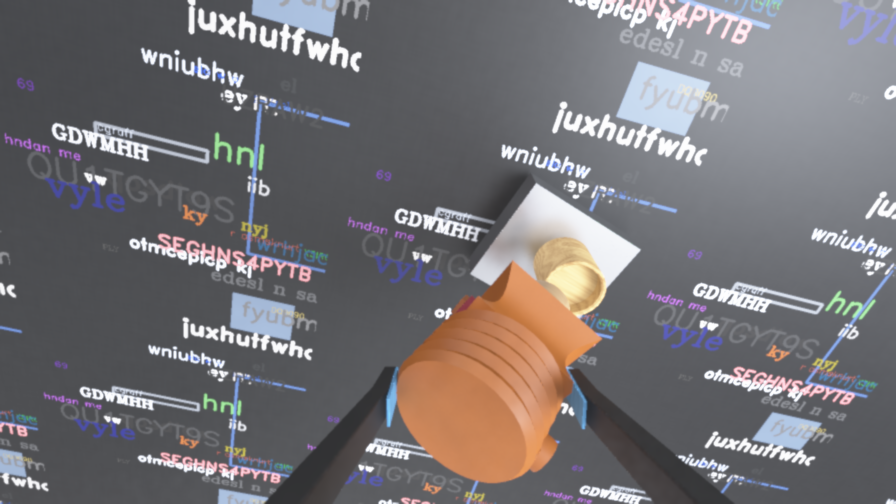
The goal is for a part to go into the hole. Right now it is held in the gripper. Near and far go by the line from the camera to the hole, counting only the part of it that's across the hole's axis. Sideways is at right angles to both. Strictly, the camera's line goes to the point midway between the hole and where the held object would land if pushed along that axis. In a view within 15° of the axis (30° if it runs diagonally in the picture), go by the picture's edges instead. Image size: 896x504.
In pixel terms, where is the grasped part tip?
(543, 303)
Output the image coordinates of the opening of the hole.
(574, 290)
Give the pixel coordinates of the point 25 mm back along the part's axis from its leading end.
(524, 330)
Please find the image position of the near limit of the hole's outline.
(566, 267)
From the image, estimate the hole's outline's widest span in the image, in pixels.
56
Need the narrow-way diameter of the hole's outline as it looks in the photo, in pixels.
46
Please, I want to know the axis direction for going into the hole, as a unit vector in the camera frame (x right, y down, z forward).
[0.01, -0.43, 0.90]
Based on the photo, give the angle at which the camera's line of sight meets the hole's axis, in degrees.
33
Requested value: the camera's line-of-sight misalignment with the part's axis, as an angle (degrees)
37
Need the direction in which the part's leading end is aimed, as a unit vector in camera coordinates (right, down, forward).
[0.51, -0.41, 0.76]
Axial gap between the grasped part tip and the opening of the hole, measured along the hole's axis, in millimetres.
12.9 mm
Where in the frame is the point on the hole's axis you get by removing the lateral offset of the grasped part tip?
(580, 303)
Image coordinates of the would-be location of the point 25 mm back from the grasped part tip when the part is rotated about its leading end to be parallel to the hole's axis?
(552, 333)
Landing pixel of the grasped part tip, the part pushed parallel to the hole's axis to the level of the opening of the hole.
(539, 290)
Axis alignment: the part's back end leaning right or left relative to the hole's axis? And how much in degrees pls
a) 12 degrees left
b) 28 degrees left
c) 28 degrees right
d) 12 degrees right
b
